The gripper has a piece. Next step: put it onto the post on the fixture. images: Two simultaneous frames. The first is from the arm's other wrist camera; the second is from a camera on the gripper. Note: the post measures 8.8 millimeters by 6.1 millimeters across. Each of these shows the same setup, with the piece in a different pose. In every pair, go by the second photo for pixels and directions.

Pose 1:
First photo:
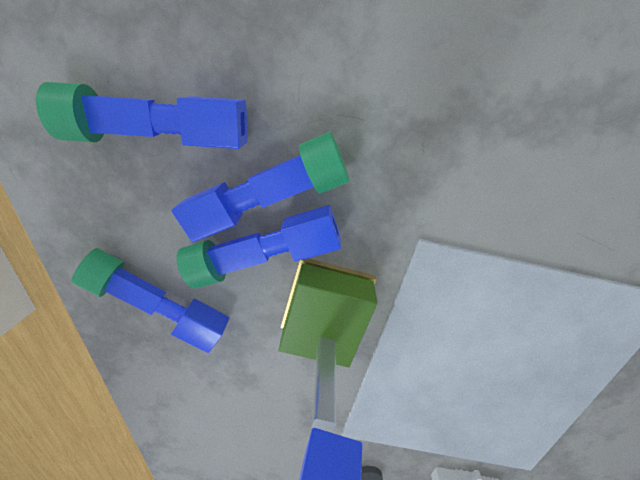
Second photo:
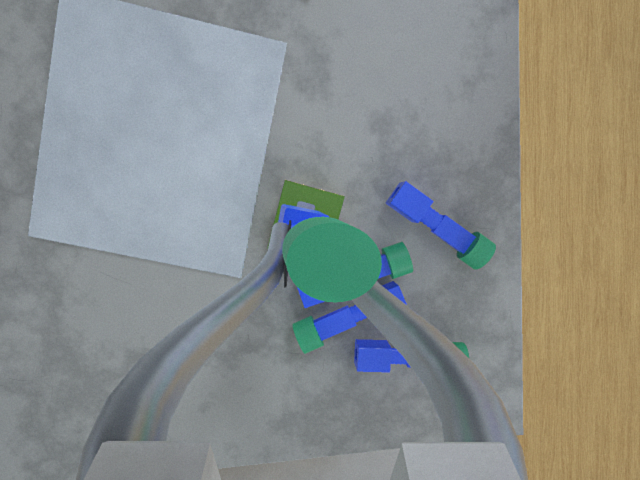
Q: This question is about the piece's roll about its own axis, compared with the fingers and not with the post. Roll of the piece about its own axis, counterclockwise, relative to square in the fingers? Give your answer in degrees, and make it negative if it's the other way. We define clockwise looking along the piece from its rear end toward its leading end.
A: -10
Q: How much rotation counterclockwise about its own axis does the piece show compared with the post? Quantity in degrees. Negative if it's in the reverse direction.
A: 4
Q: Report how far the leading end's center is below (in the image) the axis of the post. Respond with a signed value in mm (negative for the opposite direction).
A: 6.5
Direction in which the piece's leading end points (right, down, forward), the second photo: [-0.18, -0.17, 0.97]
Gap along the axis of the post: 12.3 mm

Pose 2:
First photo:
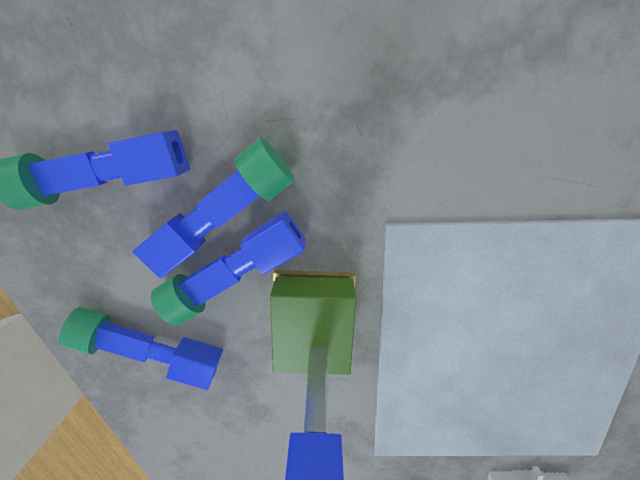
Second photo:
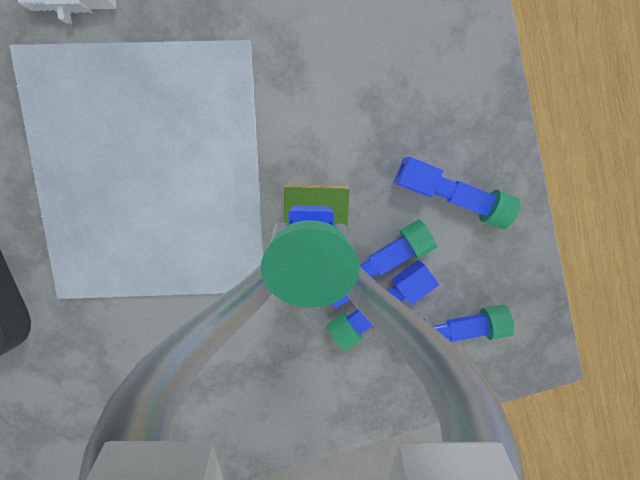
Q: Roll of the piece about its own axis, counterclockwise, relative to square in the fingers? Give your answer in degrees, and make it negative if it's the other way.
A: 0
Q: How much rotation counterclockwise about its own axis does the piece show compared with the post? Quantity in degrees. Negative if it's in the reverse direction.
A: 0
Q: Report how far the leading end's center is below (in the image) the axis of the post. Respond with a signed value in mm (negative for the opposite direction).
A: 0.0
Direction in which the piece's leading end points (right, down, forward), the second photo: [-0.02, -0.19, 0.98]
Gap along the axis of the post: 3.7 mm

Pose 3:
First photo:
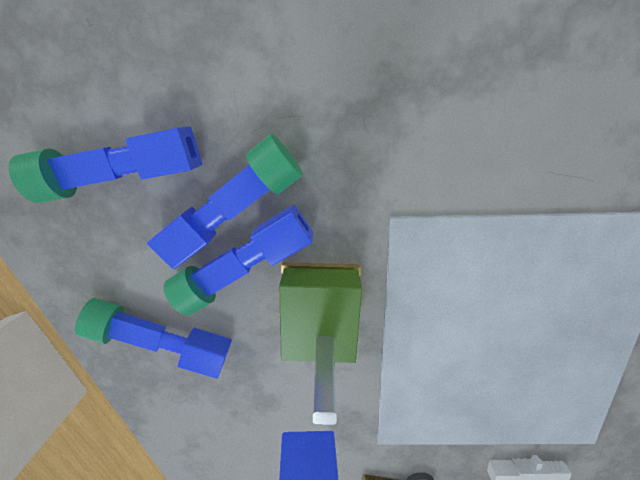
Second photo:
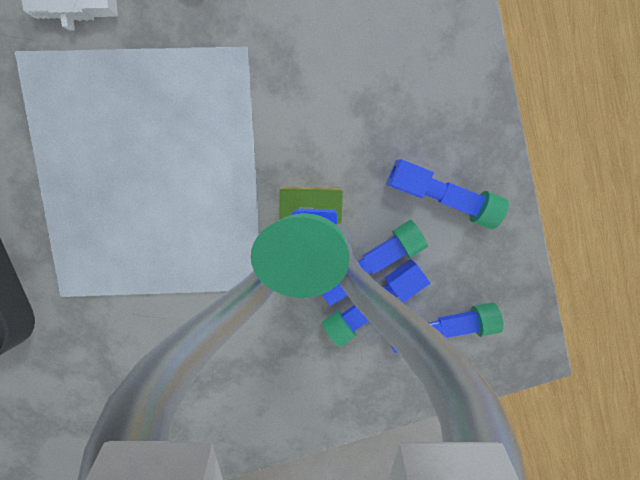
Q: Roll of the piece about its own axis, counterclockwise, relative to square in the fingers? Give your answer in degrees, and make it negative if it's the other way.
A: 0
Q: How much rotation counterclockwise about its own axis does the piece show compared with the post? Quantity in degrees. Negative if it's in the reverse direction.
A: 0
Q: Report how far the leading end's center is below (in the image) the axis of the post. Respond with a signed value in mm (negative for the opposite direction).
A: 0.2
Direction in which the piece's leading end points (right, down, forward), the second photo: [0.04, -0.14, 0.99]
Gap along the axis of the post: 10.9 mm

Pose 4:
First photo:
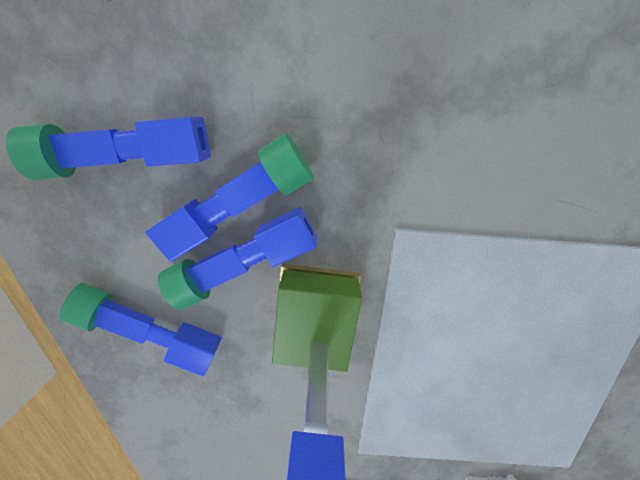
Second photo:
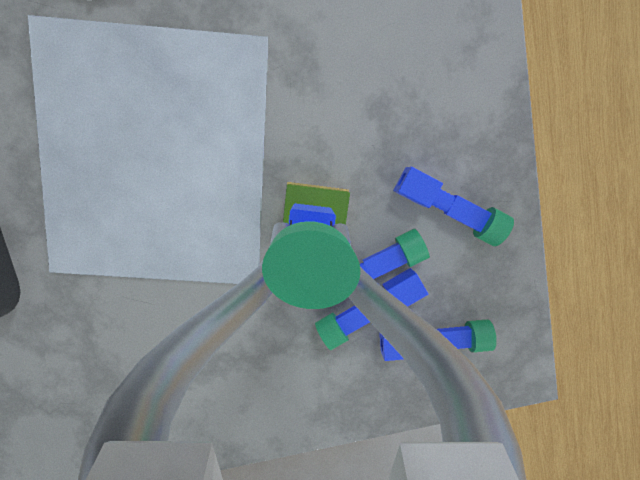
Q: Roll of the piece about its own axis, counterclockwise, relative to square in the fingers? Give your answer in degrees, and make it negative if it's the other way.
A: -6
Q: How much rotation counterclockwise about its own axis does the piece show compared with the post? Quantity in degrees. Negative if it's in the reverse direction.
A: 0
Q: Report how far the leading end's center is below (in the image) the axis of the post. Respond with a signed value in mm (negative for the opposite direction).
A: 0.0
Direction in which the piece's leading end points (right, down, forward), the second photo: [-0.03, -0.20, 0.98]
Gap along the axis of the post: 7.5 mm

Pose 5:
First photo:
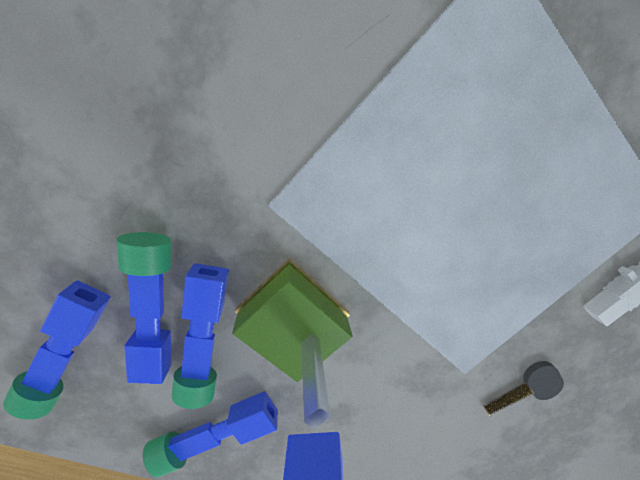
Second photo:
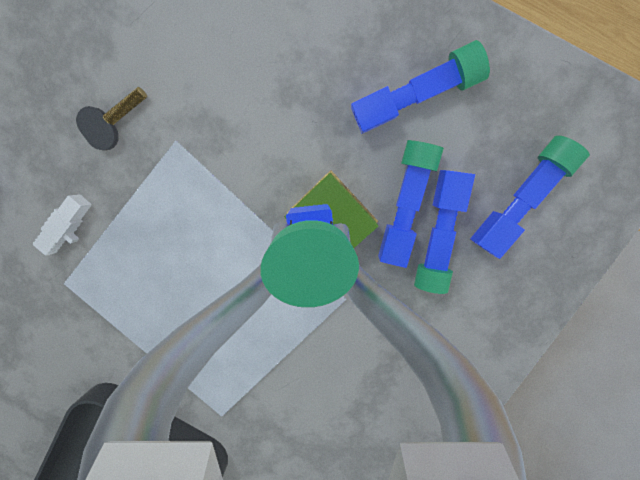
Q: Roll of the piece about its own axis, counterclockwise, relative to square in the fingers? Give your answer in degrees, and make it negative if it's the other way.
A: 7
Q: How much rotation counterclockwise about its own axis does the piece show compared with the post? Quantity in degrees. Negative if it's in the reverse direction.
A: -38
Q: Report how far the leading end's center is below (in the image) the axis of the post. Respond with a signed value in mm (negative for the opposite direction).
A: -4.1
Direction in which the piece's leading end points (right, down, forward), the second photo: [-0.02, -0.19, 0.98]
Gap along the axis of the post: 8.3 mm
